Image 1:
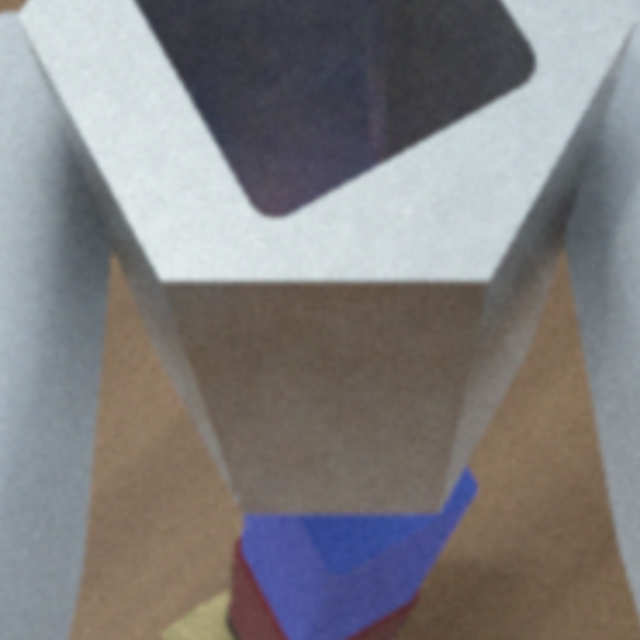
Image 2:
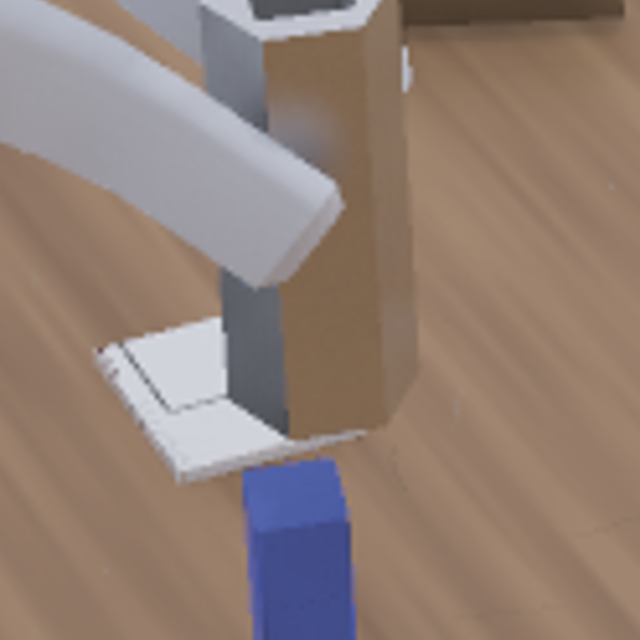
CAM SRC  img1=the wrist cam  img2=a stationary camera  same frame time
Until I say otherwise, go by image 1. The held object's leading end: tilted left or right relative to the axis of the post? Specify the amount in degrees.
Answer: Right, 4 degrees
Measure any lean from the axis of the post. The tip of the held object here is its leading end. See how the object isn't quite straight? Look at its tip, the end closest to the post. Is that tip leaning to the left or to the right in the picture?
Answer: Right
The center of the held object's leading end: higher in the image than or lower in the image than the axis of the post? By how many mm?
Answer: Higher, 3 mm
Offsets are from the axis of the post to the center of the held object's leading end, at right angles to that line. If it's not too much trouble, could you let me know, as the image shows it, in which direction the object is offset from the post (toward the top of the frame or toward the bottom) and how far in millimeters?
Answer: Toward the top of the frame, 3 mm
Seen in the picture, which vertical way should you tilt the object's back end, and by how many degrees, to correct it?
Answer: Up, 2°
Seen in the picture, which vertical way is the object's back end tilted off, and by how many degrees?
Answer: Down, 2°
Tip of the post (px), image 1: (365, 458)
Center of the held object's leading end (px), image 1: (341, 346)
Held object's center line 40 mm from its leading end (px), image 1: (330, 89)
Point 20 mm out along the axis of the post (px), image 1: (394, 374)
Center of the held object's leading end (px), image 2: (324, 387)
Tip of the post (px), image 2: (295, 494)
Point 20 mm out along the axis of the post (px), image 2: (284, 339)
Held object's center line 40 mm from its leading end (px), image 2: (302, 48)
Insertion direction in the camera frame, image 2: [0.02, 0.85, 0.53]
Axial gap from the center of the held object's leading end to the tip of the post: 13 mm
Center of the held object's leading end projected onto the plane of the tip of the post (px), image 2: (330, 486)
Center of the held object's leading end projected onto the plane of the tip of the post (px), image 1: (328, 402)
